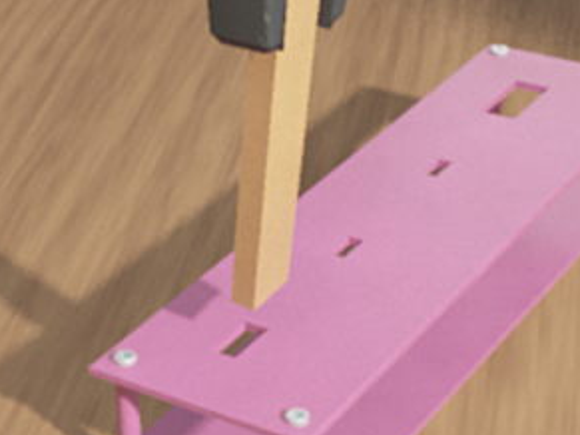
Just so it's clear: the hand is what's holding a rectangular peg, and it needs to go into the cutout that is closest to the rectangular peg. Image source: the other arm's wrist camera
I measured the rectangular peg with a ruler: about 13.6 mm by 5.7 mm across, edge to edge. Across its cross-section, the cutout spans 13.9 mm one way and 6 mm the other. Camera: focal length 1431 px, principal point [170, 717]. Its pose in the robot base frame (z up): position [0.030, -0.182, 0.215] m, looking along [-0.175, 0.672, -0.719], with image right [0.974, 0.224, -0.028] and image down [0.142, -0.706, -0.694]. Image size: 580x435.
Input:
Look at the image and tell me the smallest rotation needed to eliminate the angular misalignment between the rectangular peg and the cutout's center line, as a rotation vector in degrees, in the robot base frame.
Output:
[-6, -5, 0]

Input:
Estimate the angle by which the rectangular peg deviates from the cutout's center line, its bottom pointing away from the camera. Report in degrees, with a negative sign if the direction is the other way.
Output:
6

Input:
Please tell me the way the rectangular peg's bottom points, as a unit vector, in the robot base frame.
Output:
[-0.08, 0.10, -0.99]

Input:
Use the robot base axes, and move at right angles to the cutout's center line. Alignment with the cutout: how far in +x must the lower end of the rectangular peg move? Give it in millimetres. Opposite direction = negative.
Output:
-4

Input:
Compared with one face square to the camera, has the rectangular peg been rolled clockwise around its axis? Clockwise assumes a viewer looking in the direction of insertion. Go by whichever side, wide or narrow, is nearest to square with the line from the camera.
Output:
yes

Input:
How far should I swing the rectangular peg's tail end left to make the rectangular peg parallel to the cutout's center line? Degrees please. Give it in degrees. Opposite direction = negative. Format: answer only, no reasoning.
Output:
4

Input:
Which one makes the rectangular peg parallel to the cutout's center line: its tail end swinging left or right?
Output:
left

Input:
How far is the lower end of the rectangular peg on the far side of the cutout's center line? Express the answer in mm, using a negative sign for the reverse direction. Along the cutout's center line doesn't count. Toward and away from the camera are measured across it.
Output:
-1

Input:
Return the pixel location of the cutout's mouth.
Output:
[240, 339]

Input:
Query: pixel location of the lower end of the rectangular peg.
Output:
[259, 290]

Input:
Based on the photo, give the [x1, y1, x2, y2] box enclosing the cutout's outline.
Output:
[211, 321, 268, 358]

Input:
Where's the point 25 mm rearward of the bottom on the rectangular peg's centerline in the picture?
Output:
[269, 183]

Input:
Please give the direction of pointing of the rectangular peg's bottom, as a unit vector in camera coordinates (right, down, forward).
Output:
[-0.03, 0.61, 0.79]

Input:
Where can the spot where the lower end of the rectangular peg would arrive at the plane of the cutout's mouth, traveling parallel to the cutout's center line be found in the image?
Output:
[258, 341]

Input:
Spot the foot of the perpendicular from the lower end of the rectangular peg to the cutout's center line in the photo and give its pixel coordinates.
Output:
[241, 288]

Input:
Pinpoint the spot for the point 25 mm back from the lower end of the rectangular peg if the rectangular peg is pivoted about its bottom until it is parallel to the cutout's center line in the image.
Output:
[261, 175]
